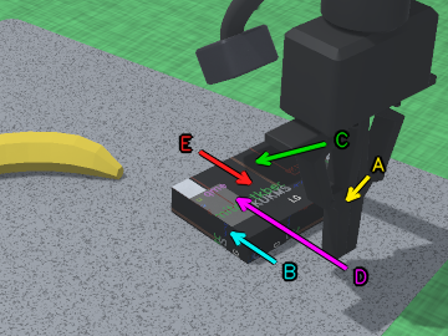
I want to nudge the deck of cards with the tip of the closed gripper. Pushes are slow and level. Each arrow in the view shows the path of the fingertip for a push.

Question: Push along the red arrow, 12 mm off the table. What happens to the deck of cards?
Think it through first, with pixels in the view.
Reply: The push goes from (201, 152) to (249, 182).
In the view, it goes mostly right.
The center of mass is at (265, 194).
The push's line passes through the center of mass.
Pushing right, through the center of mass, slides it with almost no turn.
Answer: It slides along with almost no turn.
